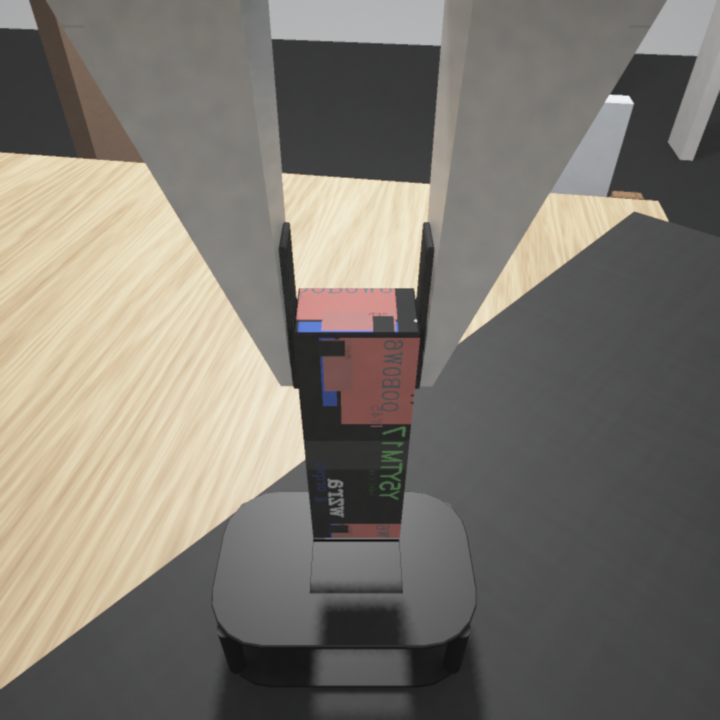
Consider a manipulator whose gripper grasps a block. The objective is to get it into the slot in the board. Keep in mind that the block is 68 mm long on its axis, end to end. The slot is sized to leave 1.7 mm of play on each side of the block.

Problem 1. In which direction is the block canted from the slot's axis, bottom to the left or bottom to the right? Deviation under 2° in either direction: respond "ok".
ok
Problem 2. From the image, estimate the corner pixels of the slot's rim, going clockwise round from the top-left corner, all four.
(313, 538), (399, 538), (403, 593), (309, 593)
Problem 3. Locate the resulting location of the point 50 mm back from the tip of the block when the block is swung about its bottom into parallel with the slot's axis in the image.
(356, 368)
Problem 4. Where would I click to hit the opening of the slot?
(356, 565)
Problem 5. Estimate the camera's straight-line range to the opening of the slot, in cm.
17.1 cm
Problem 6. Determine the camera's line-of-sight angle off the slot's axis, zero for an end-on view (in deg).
31°
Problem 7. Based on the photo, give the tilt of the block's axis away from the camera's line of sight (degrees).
32°
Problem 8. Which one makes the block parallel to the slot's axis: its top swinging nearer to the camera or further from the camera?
further
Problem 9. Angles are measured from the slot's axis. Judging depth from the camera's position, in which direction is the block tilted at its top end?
Toward the camera's position
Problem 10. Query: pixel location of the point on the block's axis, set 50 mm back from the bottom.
(356, 378)
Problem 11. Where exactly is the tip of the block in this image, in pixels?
(356, 515)
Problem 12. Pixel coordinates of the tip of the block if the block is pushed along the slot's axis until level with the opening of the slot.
(356, 559)
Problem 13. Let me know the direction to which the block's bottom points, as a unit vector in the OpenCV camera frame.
[0.00, 0.73, 0.69]
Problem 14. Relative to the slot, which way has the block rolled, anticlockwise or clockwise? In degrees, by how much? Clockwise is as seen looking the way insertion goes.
0°
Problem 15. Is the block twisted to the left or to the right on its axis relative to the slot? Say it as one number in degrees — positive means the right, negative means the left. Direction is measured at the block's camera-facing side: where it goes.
0
